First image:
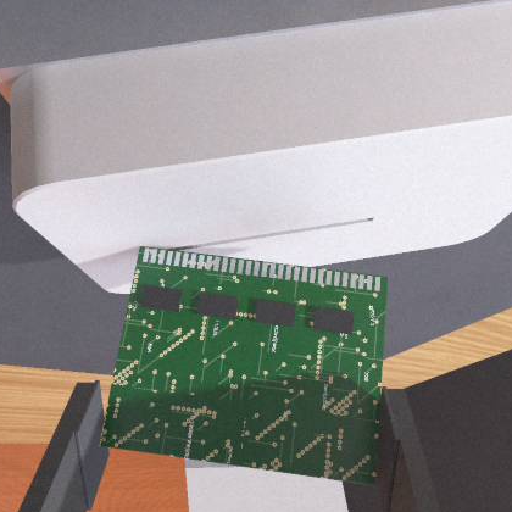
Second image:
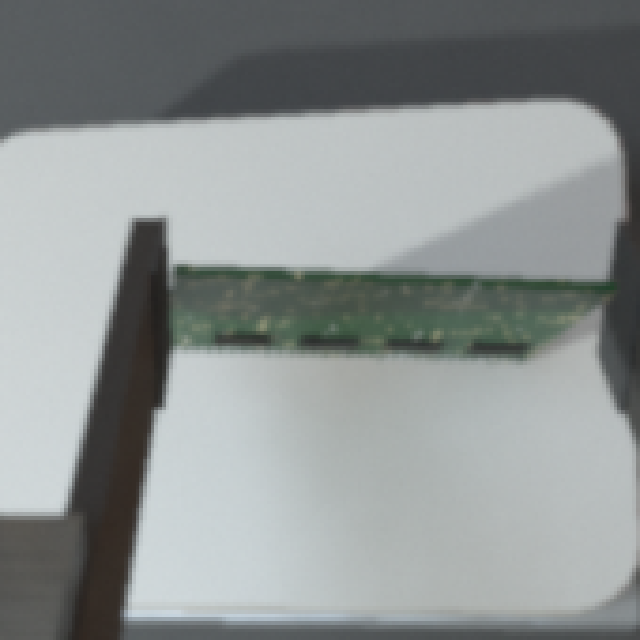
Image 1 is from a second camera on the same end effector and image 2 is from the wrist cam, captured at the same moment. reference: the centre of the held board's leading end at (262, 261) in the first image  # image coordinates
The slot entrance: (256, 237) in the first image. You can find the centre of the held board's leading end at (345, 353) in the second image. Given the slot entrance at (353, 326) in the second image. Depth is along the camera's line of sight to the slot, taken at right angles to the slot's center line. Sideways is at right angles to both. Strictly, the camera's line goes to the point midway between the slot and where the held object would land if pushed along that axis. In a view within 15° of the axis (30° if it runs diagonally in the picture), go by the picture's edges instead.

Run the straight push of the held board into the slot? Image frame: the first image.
Not yet. Swing the held board's rear end 16.4 degrees right, pivoting on its leading end. Move the held board 0.5 mm left and 7.0 mm to the far side. Then push it straight in.

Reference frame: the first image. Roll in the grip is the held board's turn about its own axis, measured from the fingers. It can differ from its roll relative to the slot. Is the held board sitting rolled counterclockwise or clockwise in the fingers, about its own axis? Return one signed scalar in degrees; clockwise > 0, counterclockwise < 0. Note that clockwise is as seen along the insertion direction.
0.0
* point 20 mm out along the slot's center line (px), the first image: (268, 310)
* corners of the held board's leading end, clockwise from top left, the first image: (144, 246), (383, 275), (382, 277), (145, 248)
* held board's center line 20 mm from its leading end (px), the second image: (365, 325)
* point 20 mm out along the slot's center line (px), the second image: (338, 297)
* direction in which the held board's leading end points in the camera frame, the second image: [-0.10, 0.24, 0.97]
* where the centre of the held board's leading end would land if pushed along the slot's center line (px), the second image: (352, 364)
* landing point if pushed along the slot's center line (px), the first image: (256, 228)

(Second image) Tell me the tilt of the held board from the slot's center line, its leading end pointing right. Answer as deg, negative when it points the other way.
-14.3

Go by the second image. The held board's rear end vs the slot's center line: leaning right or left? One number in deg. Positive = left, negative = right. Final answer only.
-14.3
